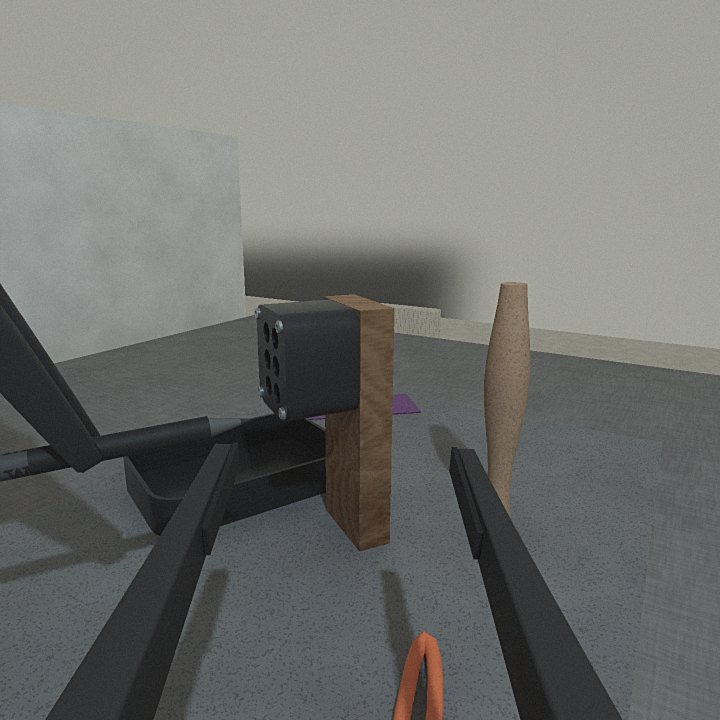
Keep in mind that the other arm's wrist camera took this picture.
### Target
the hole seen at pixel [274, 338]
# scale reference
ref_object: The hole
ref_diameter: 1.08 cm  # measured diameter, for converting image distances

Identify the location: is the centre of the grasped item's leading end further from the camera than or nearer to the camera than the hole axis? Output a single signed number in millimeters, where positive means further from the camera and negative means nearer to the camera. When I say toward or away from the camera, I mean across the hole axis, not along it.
-25
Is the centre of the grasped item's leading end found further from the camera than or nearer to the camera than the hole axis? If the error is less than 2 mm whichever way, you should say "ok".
nearer
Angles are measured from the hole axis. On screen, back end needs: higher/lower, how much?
Higher, 2°
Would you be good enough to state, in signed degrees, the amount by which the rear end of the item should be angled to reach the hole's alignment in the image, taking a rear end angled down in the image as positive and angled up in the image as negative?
-2°
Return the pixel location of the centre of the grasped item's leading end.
(250, 419)
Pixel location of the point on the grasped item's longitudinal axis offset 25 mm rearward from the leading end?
(192, 430)
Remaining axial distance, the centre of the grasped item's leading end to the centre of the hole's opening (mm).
23 mm
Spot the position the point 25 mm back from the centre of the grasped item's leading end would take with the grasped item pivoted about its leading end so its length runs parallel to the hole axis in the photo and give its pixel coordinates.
(191, 428)
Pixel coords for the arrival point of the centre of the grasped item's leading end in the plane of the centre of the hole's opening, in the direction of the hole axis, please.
(299, 411)
